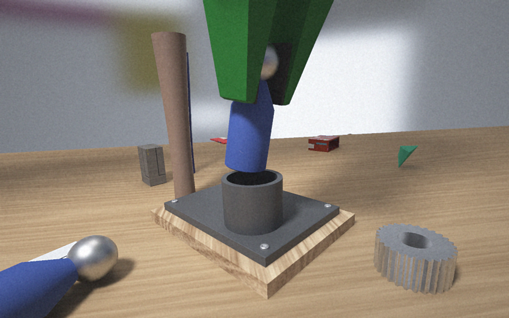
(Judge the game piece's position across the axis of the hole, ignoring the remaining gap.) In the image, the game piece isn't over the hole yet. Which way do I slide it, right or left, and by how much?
Right, 3.6 mm

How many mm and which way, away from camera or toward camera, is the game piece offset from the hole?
3.9 mm away from the camera.

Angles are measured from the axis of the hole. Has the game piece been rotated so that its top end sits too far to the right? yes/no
yes

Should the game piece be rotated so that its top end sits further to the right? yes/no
no

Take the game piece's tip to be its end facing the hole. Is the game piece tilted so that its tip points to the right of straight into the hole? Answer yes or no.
no
